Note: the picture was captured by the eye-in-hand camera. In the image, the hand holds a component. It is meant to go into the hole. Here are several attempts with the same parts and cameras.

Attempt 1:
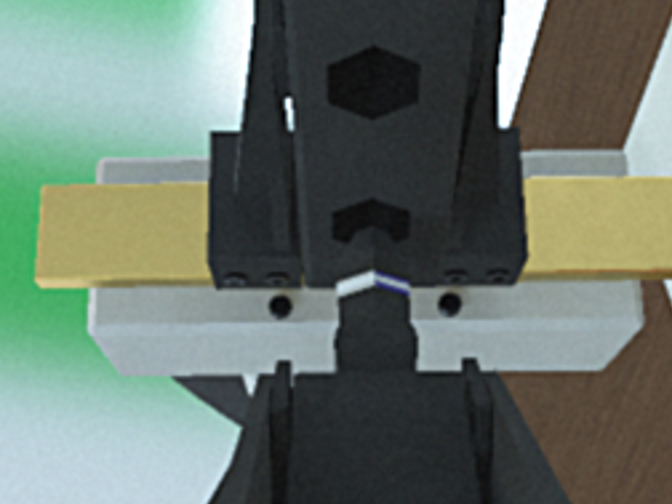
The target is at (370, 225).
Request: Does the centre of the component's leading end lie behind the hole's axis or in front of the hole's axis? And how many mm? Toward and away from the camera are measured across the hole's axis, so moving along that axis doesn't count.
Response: 0 mm
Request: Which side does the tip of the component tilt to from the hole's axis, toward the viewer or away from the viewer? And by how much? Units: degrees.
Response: 0°
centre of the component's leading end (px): (371, 236)
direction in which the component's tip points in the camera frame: [0.00, -0.85, 0.53]

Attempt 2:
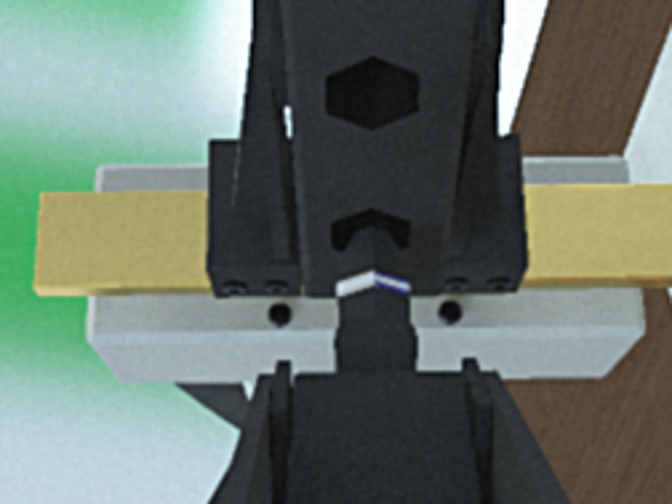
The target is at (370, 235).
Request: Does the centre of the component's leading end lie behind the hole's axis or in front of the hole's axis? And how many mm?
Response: 0 mm
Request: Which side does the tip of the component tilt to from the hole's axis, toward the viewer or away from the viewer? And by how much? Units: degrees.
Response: 0°
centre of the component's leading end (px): (371, 236)
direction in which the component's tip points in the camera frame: [0.00, -0.85, 0.53]

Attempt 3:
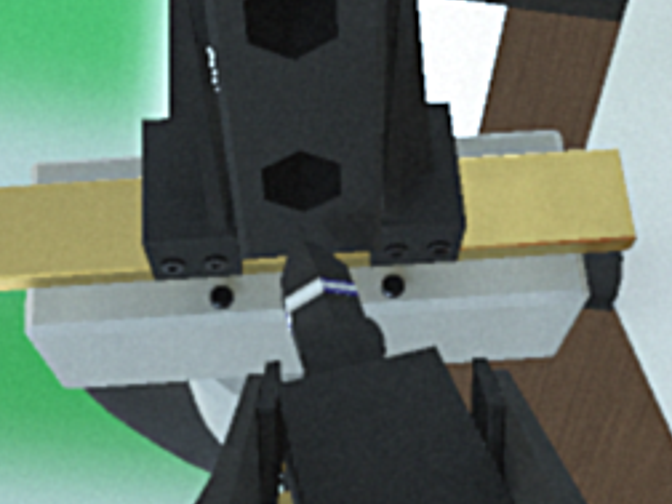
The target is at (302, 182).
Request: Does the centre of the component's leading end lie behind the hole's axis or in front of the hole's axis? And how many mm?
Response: 8 mm behind
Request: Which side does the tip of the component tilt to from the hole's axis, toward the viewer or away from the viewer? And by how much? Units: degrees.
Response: 0°
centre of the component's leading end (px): (303, 251)
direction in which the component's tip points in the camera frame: [-0.26, -0.77, 0.58]

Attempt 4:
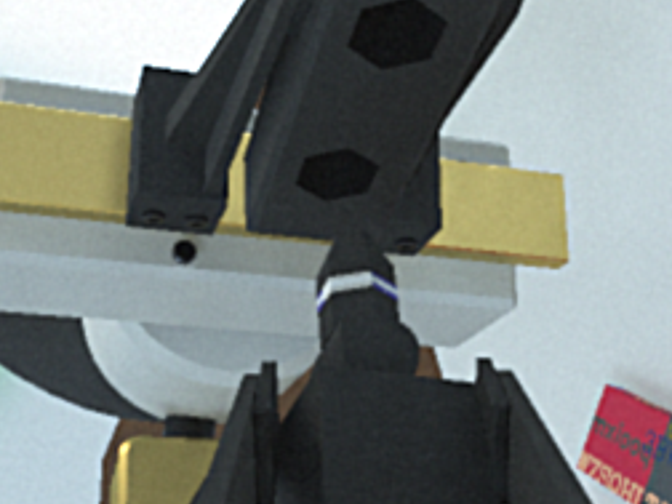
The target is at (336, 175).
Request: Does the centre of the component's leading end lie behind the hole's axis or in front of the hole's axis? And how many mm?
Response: 0 mm
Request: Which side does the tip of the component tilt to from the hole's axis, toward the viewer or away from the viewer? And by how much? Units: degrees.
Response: 0°
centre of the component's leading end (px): (351, 235)
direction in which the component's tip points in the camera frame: [-0.06, -0.86, 0.51]

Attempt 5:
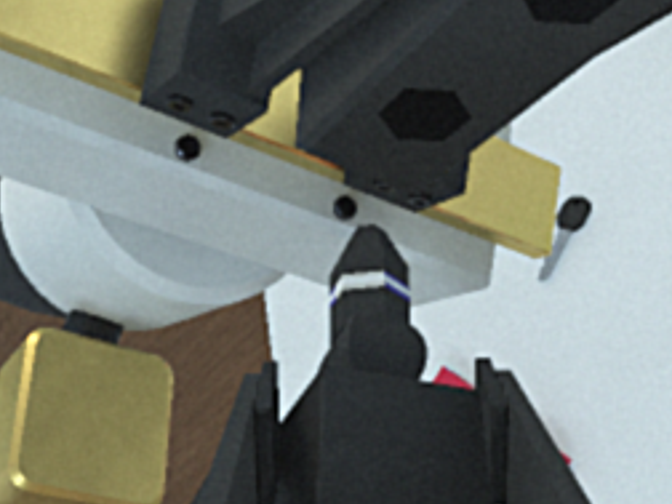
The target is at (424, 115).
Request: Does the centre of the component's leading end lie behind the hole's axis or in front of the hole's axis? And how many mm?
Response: 13 mm behind
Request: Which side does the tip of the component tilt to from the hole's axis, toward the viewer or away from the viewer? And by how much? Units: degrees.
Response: 2° away
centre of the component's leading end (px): (368, 233)
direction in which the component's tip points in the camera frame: [0.01, -0.87, 0.50]

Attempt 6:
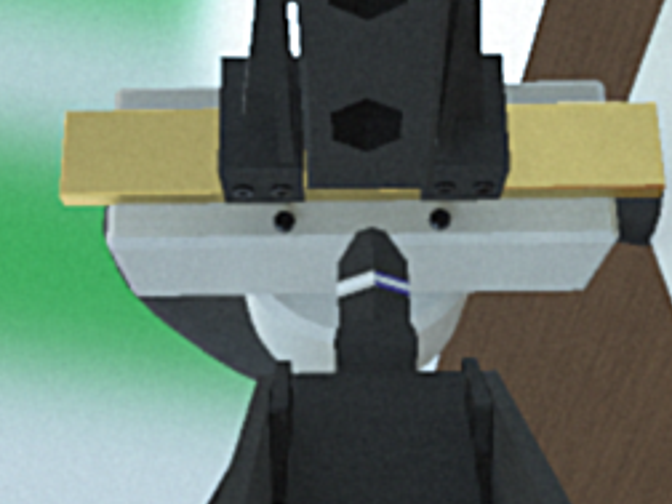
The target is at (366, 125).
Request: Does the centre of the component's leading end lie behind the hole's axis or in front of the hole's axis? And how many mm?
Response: 7 mm in front
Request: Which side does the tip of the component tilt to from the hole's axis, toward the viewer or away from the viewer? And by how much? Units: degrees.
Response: 0°
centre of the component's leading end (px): (371, 236)
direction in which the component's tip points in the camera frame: [0.00, -0.85, 0.53]
